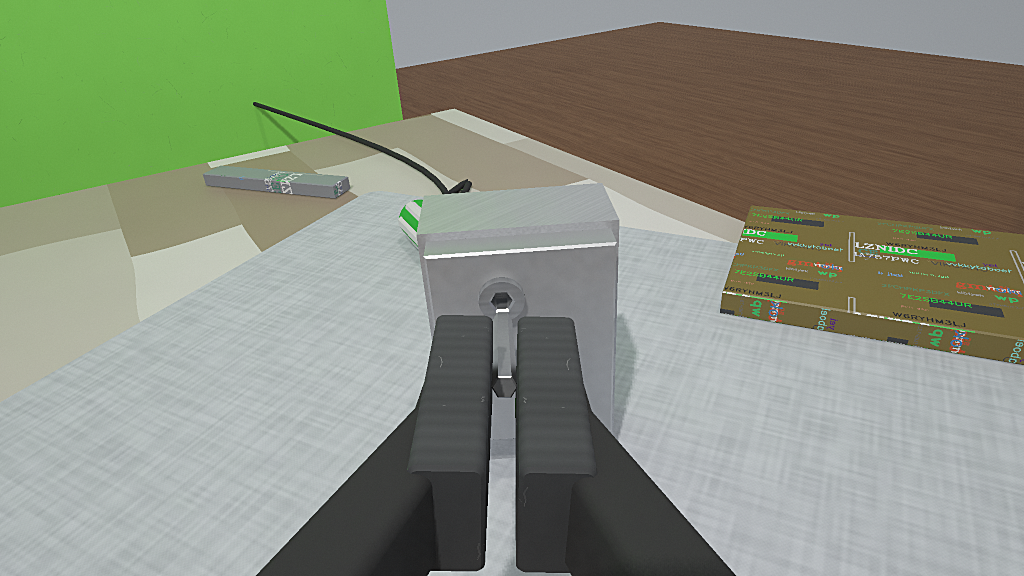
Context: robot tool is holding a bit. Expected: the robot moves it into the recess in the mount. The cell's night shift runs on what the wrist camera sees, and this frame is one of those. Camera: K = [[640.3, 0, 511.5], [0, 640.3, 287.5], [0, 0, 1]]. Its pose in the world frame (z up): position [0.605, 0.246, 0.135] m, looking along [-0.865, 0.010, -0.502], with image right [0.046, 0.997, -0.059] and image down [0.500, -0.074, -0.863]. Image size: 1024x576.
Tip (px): (502, 320)
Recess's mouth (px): (501, 302)
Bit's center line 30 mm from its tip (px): (503, 367)
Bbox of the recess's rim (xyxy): [491, 293, 512, 310]
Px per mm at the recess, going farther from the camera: 3.7
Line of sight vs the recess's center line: 31°
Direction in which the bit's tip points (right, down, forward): [-0.02, -0.22, 0.98]
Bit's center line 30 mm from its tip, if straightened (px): (507, 412)
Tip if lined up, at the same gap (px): (503, 322)
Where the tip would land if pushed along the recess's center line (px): (501, 299)
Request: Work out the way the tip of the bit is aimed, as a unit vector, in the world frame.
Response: [-0.95, 0.00, -0.30]
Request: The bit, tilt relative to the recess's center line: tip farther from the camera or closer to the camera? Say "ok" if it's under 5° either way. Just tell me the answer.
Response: Farther
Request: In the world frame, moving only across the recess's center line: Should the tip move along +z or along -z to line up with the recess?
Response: -z
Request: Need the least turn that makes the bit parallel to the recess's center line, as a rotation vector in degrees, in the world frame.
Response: [0, 17, 0]
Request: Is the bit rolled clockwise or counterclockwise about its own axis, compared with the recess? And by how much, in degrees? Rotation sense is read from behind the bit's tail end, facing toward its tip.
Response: Clockwise, 5°
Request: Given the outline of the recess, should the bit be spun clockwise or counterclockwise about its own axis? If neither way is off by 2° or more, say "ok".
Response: Counterclockwise
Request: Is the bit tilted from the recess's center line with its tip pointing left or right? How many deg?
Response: 0°
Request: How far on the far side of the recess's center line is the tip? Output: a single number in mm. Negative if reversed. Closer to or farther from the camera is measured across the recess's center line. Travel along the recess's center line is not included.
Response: -0.6
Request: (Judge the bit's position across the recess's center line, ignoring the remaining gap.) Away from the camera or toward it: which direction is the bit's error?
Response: Toward the camera.
